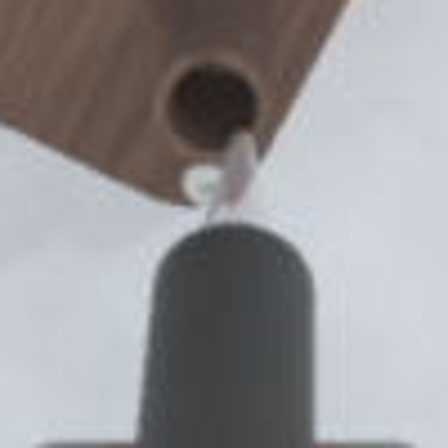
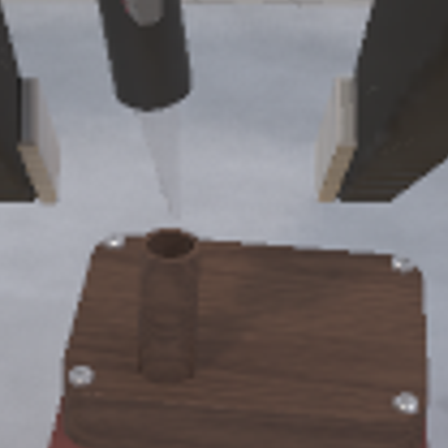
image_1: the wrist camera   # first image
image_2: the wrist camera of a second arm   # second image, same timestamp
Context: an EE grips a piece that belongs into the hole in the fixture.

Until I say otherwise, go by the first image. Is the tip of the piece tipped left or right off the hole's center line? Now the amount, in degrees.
left, 2°

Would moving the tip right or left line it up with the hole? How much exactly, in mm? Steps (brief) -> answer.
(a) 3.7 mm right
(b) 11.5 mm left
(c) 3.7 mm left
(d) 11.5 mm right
Tip at (242, 139), hole at (212, 108)
Gap along the axis ≈ 10.0 mm
Pushed straight in, it lands at (245, 112)
Its miss has a component of 33.2 px right
Scale that way ≈ 8.93 px/mm
Offset = 33.2 / 8.93 = 3.7 mm
So: c

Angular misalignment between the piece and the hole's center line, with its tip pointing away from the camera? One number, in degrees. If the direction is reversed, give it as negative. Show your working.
If it were straight, the piece would be seen about 18° from end-on
It's seen about 27° from end-on
Its tail end leans 27 - 18 = 9° away from the camera, so its tip points toward the camera
So: -9
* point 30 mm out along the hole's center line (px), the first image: (198, 195)
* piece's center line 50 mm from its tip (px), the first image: (228, 395)
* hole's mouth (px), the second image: (170, 244)
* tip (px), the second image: (175, 216)
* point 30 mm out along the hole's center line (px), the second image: (173, 125)
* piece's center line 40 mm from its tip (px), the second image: (148, 53)
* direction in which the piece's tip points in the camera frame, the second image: [0.13, 0.74, 0.66]
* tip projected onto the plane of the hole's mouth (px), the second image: (174, 254)

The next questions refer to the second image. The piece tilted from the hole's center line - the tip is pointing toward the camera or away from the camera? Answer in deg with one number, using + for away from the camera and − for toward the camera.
+4
